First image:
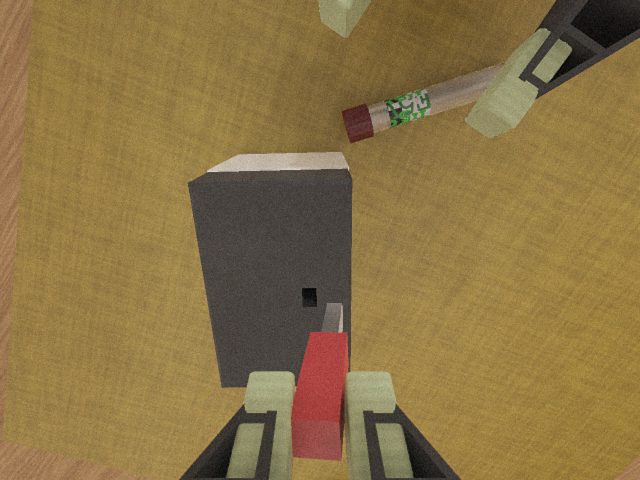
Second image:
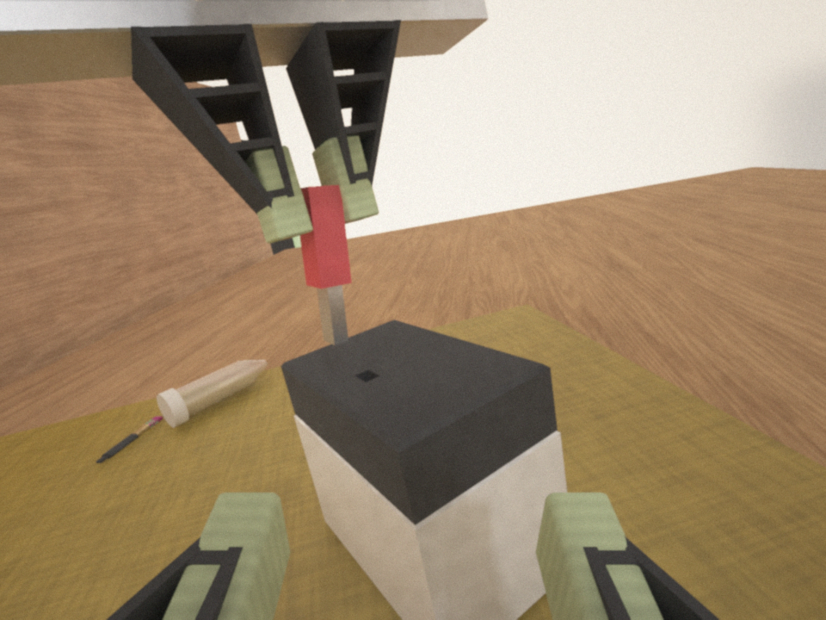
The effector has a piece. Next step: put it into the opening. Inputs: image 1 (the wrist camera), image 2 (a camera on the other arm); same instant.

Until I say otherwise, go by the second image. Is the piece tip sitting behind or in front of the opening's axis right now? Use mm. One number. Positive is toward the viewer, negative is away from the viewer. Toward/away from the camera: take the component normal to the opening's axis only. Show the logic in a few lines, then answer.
The second image: leading end at (336, 341), opening at (366, 375)
The first image: leading end at (335, 312), opening at (309, 297)
Let g be the gap along the axis, d the offset away from the second image's camera, and s the offset to the right in the second image
s ≈ -6.4 mm
In the second image it looks 11.8 mm out along the axis: 0.92 g + 0.39 d + 0.01 s = 11.8
In the first image it looks 4.0 mm out along the axis: 0.51 g + 0.82 d - 0.25 s = 4.0
Solving: g = 15.8 mm, d = -6.9 mm
Final answer: 6.9
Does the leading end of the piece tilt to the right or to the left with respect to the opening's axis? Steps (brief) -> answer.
Leading end at (336, 341)
30 mm back along its center line: (322, 236)
If it were straight, that would be at (309, 238)
The difference has a component of 13.2 px to the right
At about 3.73 px/mm, that's 13.2 / 3.73 = 3.5 mm
Its tail end leans asin(3.5 / 30) = 7° that way, so its leading end points to the left
Final answer: Left
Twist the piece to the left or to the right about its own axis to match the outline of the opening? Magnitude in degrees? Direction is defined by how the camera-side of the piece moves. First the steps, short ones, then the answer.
Across its leading end, its midline runs from (329, 343) to (342, 339)
Matched to the opening, that would run from (328, 343) to (343, 339)
So it's rolled about 2° to the right
Final answer: Left, 2 degrees
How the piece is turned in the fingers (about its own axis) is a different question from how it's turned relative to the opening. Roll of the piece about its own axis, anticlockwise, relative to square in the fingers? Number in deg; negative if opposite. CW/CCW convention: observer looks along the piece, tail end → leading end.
4
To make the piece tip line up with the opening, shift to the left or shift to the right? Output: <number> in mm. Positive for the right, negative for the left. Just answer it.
6.4
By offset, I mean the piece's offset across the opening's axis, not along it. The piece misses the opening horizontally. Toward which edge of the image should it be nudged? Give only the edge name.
right
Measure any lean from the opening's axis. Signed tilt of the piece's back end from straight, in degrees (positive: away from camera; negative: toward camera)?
+2°
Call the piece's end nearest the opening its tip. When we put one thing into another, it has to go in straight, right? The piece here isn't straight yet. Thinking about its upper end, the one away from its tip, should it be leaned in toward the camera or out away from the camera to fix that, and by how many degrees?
In toward the camera, 2 degrees.
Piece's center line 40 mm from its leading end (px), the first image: (317, 425)
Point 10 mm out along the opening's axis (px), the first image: (308, 313)
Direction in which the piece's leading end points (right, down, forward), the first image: [0.13, -0.35, 0.93]
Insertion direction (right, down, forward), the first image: [0.01, -0.36, 0.93]
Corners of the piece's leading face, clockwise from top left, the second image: (323, 340), (337, 337), (348, 341), (334, 345)
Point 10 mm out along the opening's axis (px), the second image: (359, 346)
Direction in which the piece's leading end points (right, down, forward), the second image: [0.08, 0.97, 0.23]
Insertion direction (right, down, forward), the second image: [0.19, 0.94, 0.28]
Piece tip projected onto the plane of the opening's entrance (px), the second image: (348, 390)
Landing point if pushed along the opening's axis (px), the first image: (333, 287)
